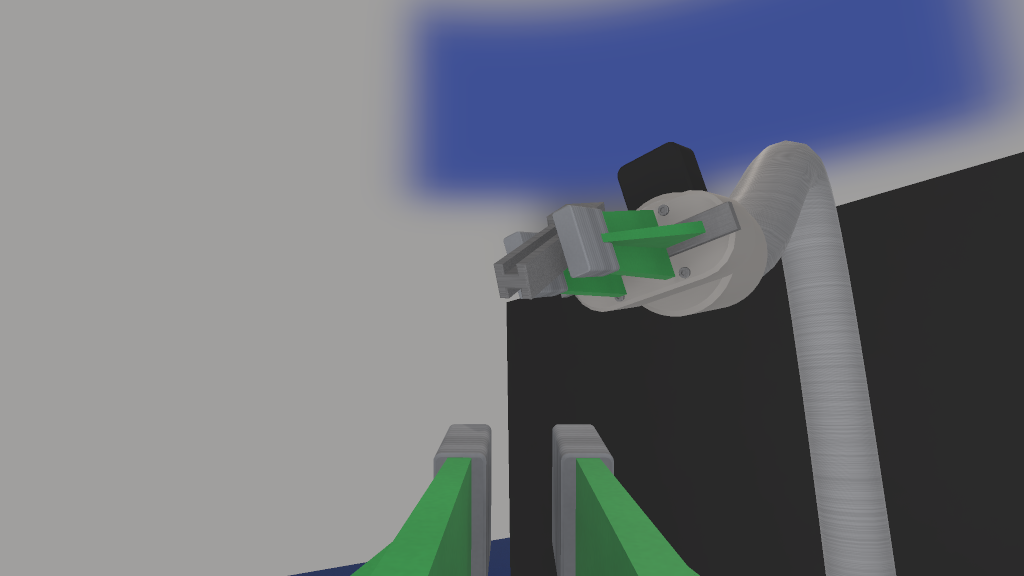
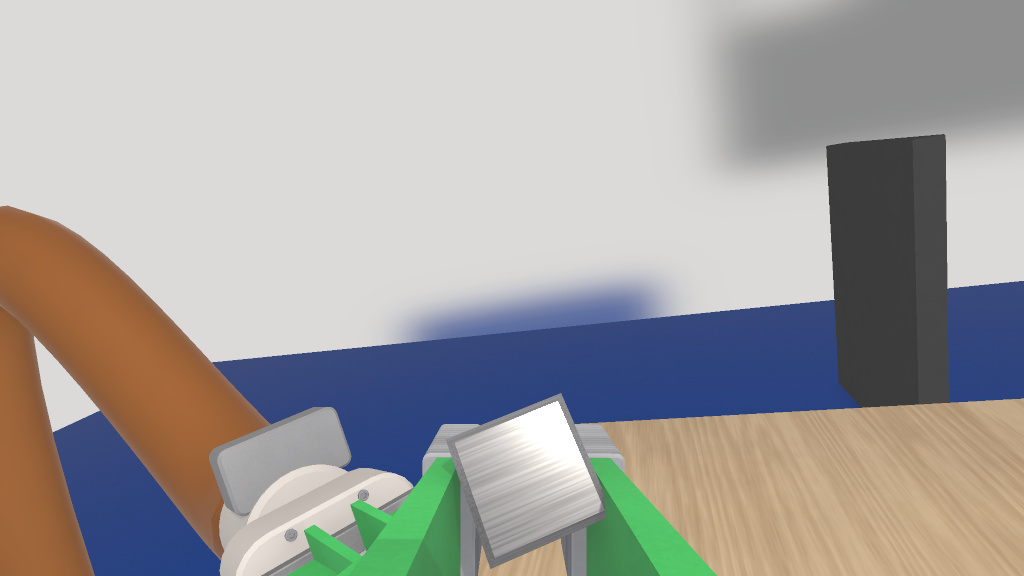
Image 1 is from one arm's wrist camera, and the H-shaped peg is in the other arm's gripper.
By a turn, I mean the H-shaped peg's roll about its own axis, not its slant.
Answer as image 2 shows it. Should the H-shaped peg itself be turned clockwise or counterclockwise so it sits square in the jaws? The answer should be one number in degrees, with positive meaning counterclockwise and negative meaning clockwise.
-22
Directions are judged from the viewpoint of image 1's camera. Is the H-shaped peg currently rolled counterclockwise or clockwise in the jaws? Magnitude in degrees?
22° clockwise
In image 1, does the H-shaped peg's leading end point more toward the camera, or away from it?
toward
